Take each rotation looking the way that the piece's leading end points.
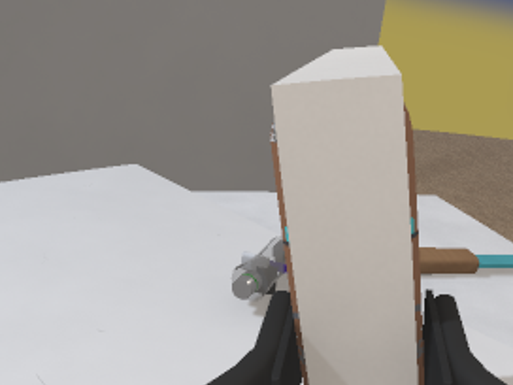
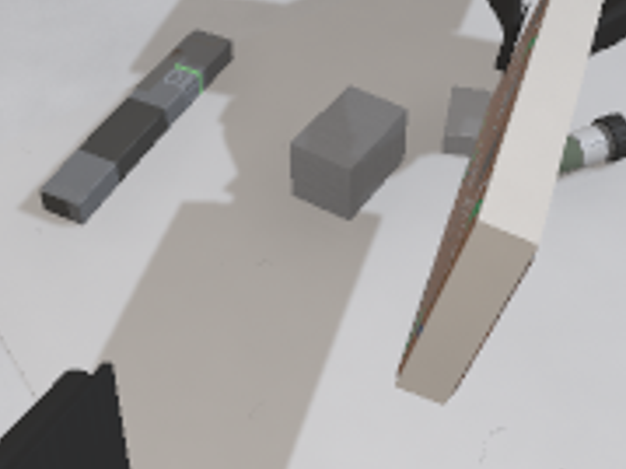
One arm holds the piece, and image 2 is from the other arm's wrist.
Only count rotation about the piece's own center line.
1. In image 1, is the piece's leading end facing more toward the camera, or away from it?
away
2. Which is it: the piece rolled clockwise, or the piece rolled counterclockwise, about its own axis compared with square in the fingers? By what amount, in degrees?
6° counterclockwise
